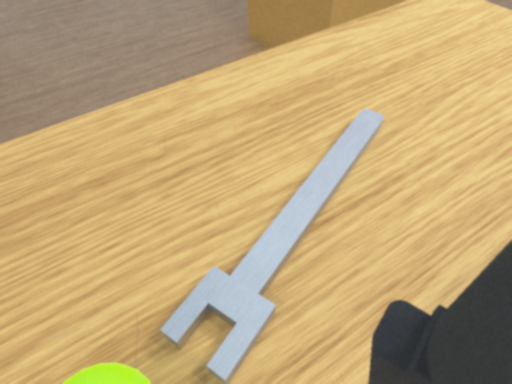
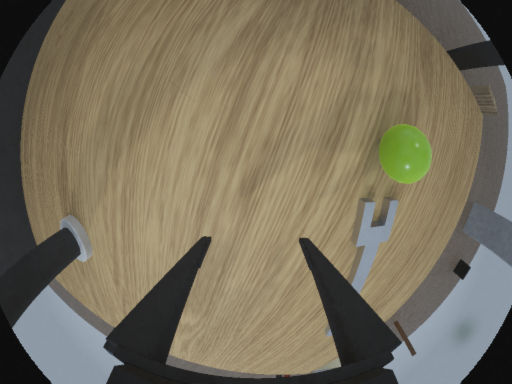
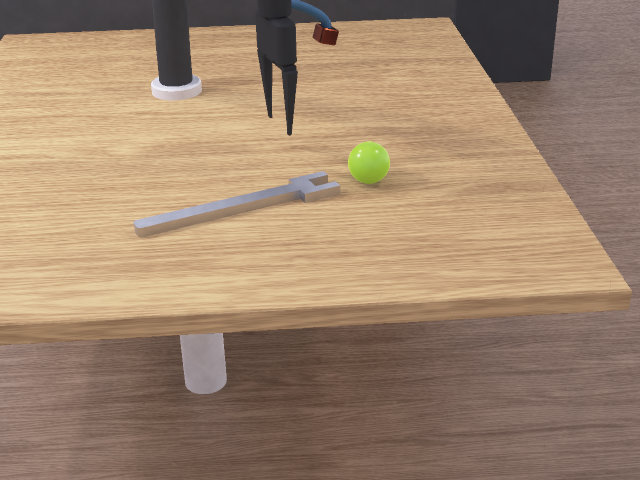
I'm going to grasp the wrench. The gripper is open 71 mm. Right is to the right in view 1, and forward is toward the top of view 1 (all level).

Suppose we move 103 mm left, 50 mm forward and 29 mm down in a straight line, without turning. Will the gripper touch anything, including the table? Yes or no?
No
